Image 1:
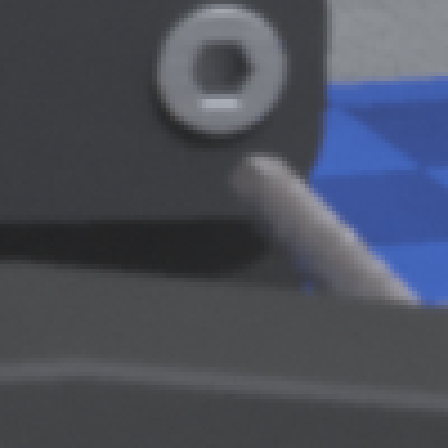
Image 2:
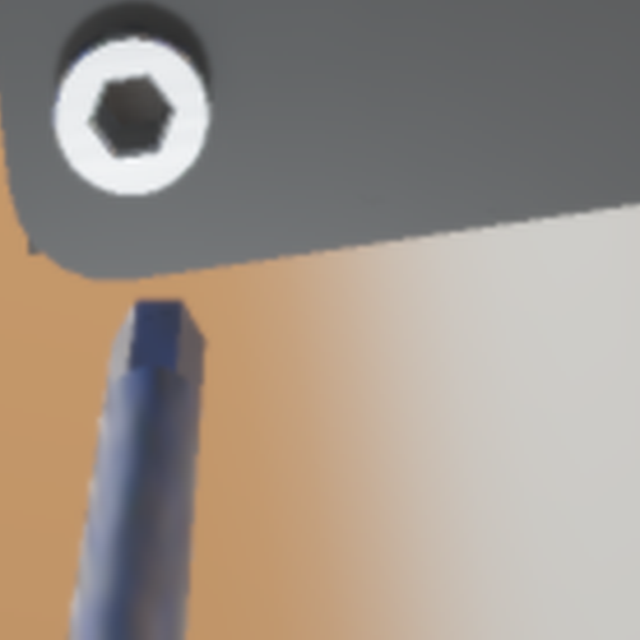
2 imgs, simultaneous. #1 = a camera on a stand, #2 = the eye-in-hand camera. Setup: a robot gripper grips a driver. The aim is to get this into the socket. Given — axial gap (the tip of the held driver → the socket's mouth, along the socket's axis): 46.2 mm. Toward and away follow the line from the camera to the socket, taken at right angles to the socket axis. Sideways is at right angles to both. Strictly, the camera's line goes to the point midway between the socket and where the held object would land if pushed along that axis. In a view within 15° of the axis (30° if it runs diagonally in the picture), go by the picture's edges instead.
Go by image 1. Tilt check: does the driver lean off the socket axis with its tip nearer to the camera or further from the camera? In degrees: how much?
Further, 3 degrees
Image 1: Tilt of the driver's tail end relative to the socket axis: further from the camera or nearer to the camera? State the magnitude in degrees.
Nearer, 3 degrees
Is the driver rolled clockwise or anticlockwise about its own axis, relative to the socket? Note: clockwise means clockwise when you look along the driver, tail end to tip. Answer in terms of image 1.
Clockwise
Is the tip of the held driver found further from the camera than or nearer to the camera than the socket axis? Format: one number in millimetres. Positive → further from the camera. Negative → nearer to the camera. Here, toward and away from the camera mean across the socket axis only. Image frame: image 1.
-2.9
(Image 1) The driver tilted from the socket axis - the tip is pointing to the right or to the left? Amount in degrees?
Left, 4 degrees
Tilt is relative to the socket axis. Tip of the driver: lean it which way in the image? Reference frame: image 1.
Right
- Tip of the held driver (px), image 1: (257, 183)
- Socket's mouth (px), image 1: (222, 72)
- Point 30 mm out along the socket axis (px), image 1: (268, 146)
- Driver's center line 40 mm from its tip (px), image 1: (343, 272)
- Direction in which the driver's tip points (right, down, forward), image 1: [-0.23, -0.28, 0.93]
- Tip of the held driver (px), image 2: (159, 337)
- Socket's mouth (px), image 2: (131, 116)
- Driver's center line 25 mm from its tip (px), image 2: (136, 555)
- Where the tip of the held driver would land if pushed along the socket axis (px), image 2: (176, 119)
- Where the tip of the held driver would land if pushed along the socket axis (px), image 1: (186, 66)
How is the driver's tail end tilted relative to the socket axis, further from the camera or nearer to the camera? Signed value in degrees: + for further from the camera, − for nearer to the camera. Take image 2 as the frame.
5
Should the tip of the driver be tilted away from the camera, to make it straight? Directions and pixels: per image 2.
Yes
